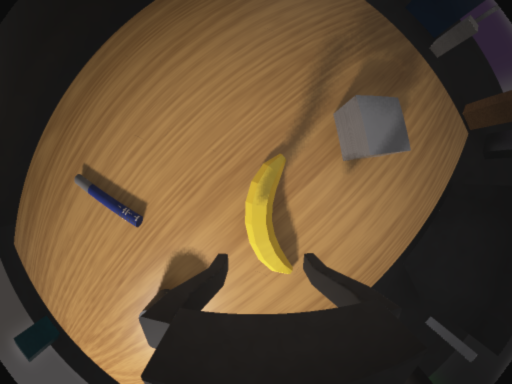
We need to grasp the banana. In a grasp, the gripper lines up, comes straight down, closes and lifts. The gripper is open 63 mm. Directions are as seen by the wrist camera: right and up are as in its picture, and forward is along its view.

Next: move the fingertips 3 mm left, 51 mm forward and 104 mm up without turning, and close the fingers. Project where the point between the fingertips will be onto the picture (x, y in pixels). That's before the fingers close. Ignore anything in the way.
(260, 149)

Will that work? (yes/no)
no
